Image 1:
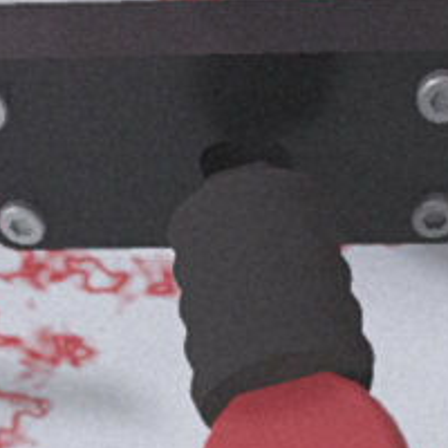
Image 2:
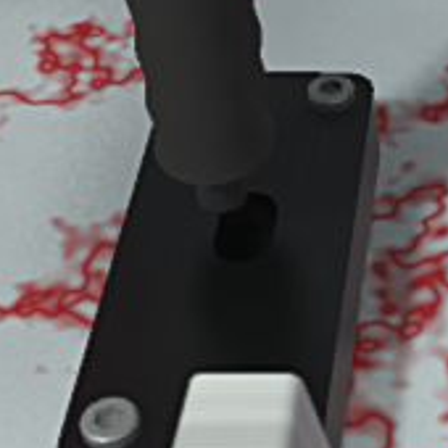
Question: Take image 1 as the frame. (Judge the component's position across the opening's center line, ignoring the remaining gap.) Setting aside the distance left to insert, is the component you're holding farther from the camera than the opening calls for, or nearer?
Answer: Nearer
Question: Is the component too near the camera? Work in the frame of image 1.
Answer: Yes
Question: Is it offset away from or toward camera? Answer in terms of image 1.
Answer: Toward
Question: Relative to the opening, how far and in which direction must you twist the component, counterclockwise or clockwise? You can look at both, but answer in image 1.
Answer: Twist it 9° clockwise.
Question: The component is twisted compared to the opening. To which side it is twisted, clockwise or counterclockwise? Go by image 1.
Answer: Counterclockwise
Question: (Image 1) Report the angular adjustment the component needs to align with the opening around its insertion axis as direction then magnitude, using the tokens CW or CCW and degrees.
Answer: CW 9
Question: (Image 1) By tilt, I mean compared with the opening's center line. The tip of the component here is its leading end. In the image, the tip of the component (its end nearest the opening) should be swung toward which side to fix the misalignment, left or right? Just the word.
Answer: right
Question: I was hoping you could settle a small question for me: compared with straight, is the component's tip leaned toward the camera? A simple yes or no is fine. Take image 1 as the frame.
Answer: No
